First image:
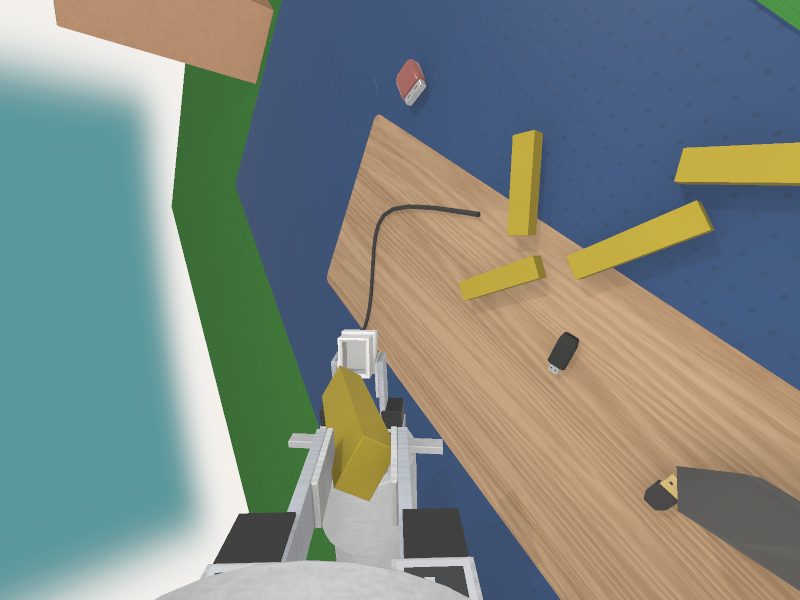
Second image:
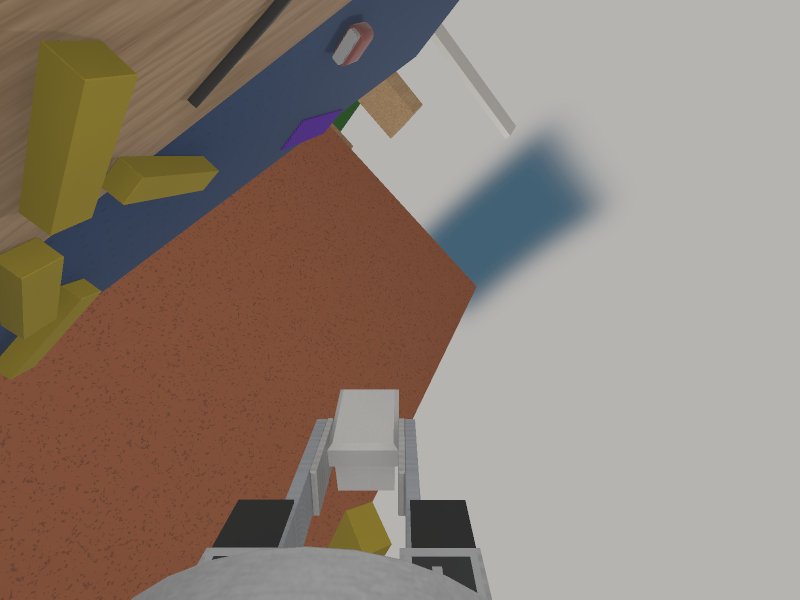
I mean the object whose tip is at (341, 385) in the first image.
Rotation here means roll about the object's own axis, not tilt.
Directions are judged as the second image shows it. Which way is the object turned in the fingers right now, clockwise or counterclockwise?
counterclockwise
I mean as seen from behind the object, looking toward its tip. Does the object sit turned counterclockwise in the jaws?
no
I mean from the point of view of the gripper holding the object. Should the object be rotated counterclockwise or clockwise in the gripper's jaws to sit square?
counterclockwise
